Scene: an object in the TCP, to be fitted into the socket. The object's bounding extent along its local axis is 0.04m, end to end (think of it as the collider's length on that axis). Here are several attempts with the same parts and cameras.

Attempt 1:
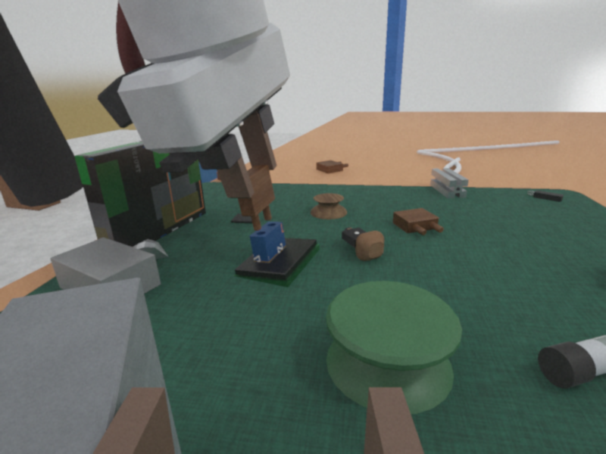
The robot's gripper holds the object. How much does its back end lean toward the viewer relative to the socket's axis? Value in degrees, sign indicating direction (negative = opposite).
5

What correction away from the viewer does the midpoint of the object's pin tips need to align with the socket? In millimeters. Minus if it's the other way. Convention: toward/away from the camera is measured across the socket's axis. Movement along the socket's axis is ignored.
-1.1

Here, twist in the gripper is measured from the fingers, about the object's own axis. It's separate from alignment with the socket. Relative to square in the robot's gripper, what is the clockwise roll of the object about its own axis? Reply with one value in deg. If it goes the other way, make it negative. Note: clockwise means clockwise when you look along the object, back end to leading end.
0

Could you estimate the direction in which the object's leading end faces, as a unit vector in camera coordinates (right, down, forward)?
[0.16, 0.89, 0.43]

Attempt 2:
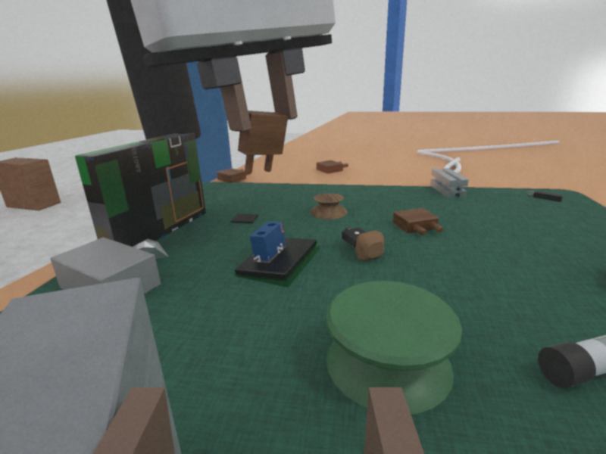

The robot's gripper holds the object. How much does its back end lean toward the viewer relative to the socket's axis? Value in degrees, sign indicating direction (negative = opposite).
7

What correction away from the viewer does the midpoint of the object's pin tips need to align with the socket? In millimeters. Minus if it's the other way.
-3.3

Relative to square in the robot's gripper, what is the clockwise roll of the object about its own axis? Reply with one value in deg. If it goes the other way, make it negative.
0

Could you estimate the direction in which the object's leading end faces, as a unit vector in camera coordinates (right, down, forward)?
[-0.18, 0.89, 0.41]

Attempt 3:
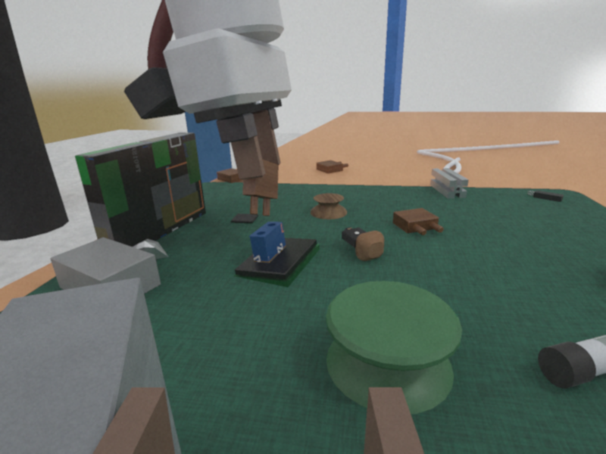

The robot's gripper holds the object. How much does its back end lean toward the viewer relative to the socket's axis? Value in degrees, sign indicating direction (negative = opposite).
-20

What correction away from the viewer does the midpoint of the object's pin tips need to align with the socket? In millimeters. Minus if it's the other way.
-9.6

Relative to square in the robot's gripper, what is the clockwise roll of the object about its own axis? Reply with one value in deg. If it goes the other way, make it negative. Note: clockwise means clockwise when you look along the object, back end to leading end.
14

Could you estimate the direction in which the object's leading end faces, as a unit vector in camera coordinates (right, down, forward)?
[-0.04, 1.00, -0.02]

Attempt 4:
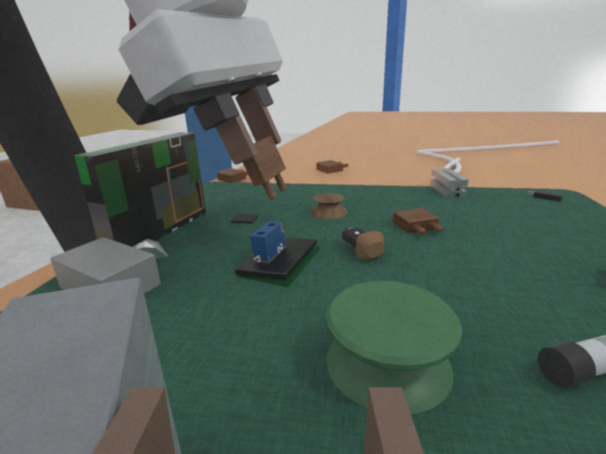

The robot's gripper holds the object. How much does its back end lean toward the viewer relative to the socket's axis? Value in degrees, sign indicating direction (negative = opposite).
-5

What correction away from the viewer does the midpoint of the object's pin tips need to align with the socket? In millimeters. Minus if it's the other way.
-8.2

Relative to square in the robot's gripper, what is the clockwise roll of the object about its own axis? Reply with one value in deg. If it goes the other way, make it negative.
4

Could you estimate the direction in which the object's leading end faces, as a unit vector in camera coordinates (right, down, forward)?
[0.40, 0.87, 0.28]
